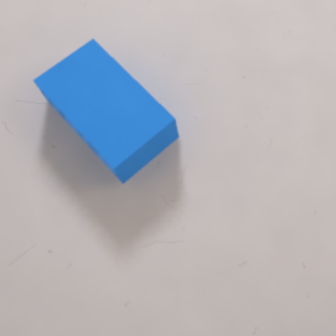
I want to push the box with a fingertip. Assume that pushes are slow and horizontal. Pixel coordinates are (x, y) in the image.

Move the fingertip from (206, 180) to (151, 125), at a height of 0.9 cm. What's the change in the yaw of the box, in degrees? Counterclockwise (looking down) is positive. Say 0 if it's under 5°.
9
